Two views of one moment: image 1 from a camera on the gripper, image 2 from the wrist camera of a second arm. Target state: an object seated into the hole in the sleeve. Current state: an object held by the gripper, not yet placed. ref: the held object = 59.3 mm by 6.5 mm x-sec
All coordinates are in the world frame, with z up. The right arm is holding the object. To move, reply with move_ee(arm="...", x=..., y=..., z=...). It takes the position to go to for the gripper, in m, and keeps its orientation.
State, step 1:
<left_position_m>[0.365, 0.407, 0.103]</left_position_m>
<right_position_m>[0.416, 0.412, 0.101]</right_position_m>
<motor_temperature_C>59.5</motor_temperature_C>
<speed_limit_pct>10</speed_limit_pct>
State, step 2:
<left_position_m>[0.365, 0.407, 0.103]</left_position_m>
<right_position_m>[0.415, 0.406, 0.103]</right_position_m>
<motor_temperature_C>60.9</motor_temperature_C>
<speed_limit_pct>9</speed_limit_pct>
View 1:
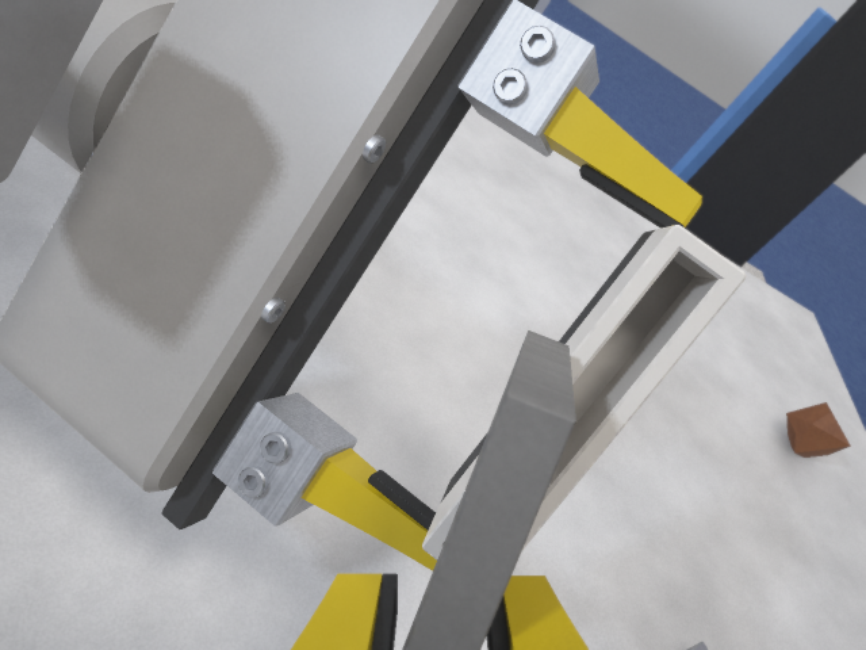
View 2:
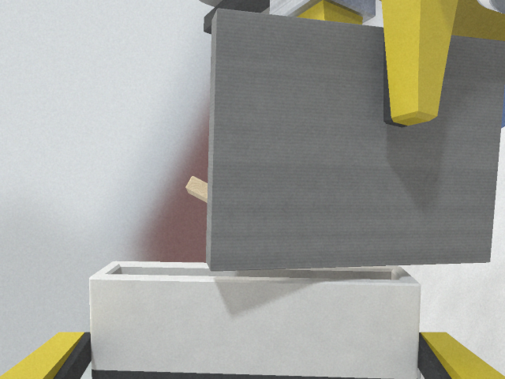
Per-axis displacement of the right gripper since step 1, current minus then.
[-0.001, -0.006, 0.002]
